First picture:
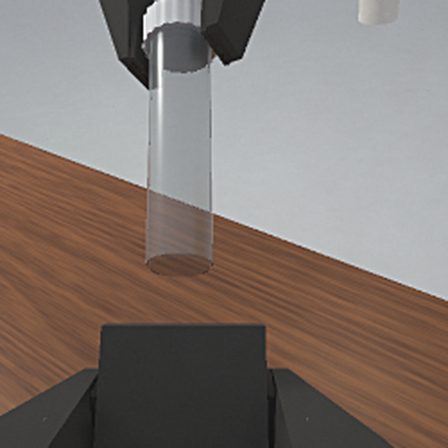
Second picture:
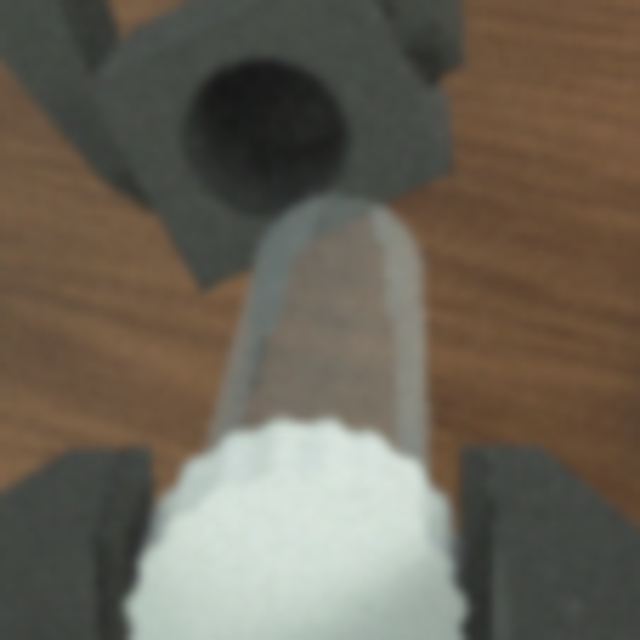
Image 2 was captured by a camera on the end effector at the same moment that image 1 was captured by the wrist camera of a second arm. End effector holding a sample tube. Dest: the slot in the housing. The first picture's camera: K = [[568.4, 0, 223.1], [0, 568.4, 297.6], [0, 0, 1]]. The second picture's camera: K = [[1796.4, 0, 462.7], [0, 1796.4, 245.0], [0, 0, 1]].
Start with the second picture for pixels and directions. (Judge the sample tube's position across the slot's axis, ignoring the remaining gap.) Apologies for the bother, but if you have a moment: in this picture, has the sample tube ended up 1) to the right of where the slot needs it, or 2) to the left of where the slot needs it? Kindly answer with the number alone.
1
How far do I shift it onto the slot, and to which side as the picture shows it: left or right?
13 mm to the left
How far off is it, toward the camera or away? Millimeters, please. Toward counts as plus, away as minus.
-8 mm
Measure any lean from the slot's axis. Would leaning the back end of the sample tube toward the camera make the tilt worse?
Yes
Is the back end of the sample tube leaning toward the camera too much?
Yes
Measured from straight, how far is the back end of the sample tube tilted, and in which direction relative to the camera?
2°, toward the camera
